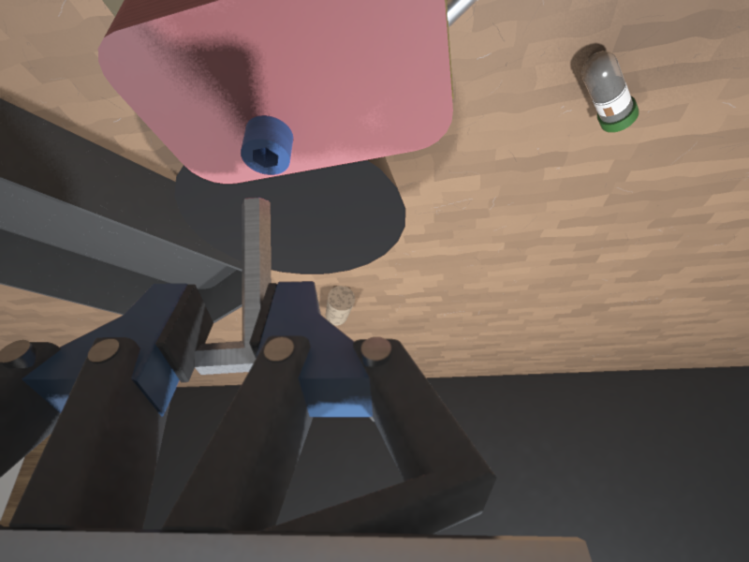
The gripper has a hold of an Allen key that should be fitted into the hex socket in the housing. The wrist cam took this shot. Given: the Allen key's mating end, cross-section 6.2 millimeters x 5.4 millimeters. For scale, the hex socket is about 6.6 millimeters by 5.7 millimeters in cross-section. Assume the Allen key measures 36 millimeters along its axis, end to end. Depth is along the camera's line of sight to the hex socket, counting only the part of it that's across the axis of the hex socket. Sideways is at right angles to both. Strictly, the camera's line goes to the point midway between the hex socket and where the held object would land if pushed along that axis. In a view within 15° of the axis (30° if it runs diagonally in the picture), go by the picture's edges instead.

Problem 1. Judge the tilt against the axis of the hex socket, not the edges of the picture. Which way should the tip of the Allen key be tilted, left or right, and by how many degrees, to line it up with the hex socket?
Right, 10 degrees

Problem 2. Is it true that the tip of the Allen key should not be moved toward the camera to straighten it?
Yes

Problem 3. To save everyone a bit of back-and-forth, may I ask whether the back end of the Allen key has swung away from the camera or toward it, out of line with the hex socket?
Away

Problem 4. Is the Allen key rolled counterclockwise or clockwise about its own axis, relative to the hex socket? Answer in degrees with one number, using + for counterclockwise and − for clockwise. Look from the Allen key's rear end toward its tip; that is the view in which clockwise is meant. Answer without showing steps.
-11
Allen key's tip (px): [256, 201]
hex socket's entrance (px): [265, 158]
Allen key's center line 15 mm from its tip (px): [256, 268]
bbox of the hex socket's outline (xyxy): [252, 147, 278, 167]
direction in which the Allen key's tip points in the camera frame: [-0.06, -0.98, 0.19]
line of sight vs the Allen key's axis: 67°
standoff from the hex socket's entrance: 12.6 mm
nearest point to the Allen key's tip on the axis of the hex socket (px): [257, 200]
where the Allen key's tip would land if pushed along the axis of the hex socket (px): [263, 159]
